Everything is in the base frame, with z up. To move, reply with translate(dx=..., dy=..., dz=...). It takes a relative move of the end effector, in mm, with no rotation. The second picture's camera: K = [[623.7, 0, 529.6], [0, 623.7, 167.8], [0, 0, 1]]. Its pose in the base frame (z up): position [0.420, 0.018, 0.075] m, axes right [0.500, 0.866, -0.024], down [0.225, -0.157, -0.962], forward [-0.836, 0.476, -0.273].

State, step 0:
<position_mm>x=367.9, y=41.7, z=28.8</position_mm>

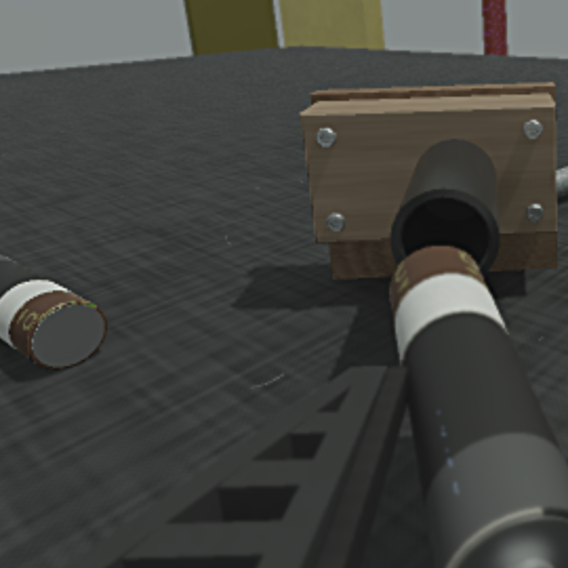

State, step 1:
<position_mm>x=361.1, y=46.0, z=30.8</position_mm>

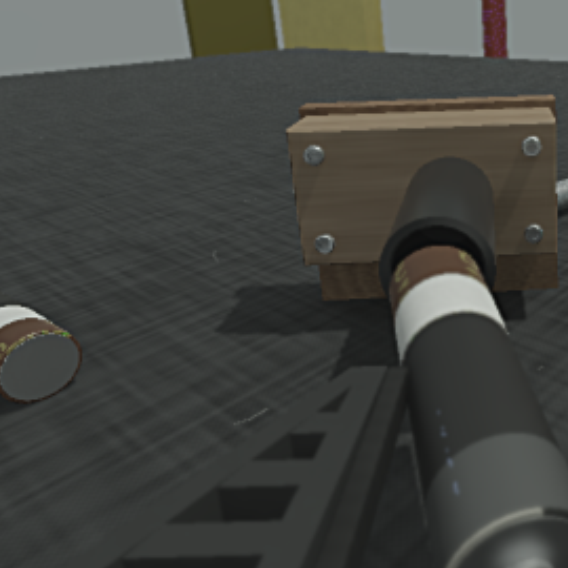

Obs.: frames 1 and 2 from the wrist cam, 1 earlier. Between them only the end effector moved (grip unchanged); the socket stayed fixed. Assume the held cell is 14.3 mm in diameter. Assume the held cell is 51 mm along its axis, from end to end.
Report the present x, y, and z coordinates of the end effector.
x=361.1, y=46.0, z=30.8

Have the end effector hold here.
translate(dx=0.0, dy=0.0, dz=0.0)

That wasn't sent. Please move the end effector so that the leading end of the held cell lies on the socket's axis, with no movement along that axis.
translate(dx=0.0, dy=0.0, dz=0.4)
